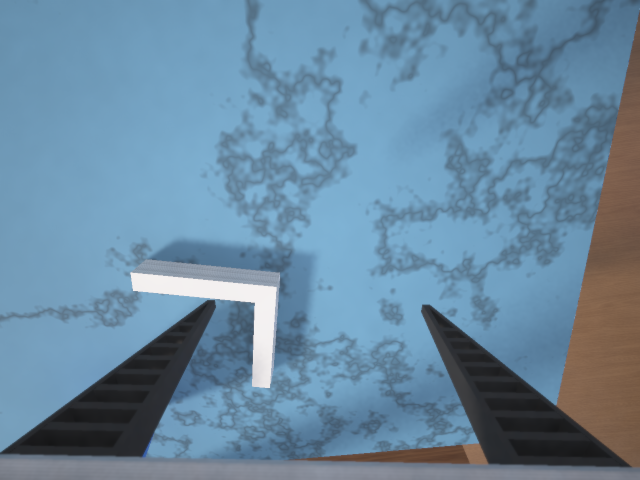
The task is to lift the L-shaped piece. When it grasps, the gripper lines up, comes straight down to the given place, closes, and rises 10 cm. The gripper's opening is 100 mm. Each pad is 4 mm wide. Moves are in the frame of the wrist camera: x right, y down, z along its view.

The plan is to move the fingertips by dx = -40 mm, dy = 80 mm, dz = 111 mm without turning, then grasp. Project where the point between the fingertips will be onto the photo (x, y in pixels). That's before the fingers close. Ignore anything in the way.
(271, 371)

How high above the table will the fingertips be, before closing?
7 mm

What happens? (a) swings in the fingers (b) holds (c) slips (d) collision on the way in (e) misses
b

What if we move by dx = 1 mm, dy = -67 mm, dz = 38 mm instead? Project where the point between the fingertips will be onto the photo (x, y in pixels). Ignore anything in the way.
(320, 182)

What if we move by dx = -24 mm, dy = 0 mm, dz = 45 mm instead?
(280, 290)

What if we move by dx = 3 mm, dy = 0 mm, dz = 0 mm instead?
(324, 305)

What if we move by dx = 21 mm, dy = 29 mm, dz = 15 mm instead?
(357, 353)
